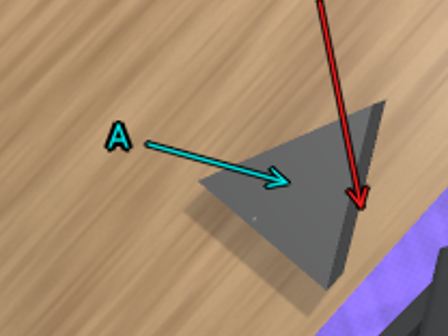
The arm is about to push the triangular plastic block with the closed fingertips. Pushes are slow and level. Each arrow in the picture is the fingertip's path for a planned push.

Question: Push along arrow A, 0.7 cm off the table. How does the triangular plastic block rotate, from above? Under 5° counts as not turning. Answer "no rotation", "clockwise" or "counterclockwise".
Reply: counterclockwise
